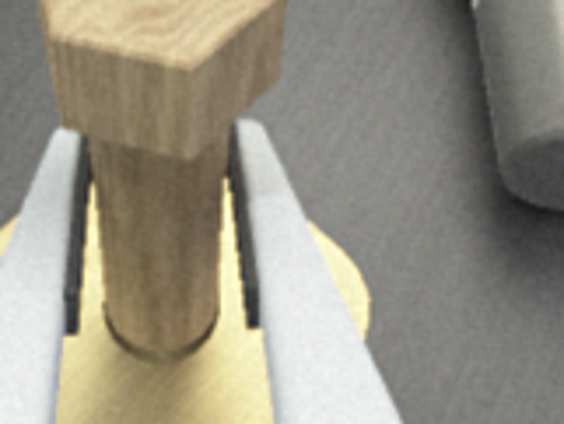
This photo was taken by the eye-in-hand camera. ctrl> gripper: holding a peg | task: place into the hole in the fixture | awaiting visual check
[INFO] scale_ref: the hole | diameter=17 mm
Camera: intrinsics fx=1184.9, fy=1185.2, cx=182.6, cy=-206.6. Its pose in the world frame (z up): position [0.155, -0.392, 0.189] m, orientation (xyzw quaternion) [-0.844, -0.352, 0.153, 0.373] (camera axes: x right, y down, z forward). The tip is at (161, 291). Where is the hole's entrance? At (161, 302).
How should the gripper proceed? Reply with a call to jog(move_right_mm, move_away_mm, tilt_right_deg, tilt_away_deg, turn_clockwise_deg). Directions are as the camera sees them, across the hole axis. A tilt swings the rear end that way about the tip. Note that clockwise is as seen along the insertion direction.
jog(0.0, 0.0, 0, 0, 0)
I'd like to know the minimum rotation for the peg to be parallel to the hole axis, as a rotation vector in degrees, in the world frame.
[0, 0, 0]
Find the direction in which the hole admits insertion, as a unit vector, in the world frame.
[0.00, 0.00, -1.00]
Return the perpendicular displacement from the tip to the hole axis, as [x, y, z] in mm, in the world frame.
[0.0, 0.0, 0.0]
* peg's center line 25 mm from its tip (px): (159, 202)
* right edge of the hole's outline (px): (221, 300)
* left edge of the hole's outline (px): (102, 304)
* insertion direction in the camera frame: [0.00, 0.74, 0.67]
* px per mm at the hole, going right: 7.0
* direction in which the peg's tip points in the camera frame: [0.00, 0.74, 0.68]
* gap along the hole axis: 3.4 mm
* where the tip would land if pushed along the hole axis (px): (161, 302)
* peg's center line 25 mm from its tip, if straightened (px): (160, 201)
